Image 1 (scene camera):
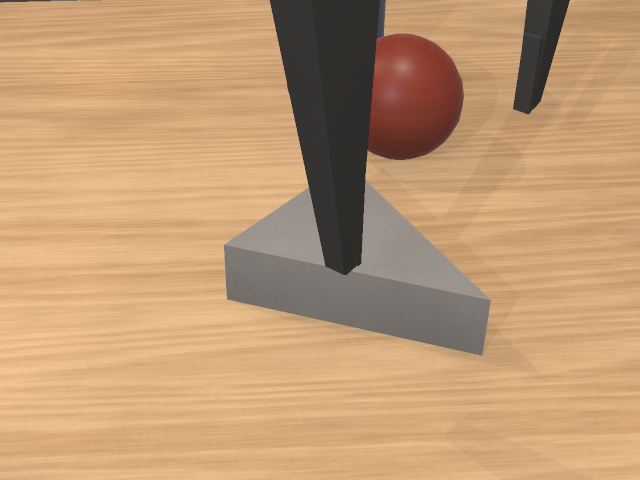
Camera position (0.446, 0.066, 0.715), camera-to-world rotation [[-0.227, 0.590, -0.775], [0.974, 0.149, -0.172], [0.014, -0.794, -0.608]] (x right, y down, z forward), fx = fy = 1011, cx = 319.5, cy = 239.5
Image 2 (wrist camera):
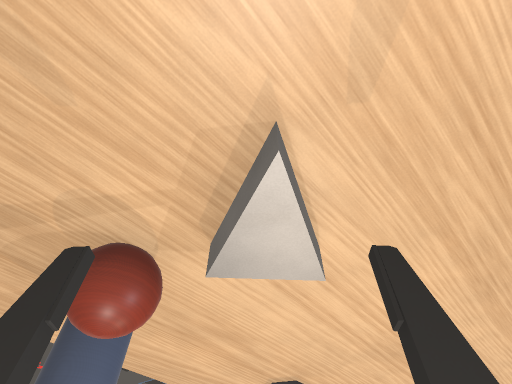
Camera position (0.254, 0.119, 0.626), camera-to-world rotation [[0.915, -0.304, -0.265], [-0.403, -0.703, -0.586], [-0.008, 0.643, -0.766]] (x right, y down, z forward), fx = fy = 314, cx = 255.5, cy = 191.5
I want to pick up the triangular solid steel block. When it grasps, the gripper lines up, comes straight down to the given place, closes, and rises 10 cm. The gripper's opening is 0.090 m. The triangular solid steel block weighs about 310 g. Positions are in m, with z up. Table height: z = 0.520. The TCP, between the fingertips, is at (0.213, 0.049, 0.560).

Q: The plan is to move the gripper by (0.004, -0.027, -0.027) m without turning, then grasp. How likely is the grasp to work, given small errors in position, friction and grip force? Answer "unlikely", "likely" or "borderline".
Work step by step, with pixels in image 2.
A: Open fingertips: (168, 236) and (372, 235)
Their height above the table: 0.013 m
Way in: clear.
The fingers overlap it by 0.007 m from their tips.
Width at the pads: 0.040 m
Once gripped, the pads press on it about 20° from head-on.
Weight: about 310 g
Center of mass: (268, 228), 0.002 m horizontally from the middle of where it's gripped
The pads can hold that.
Answer: likely
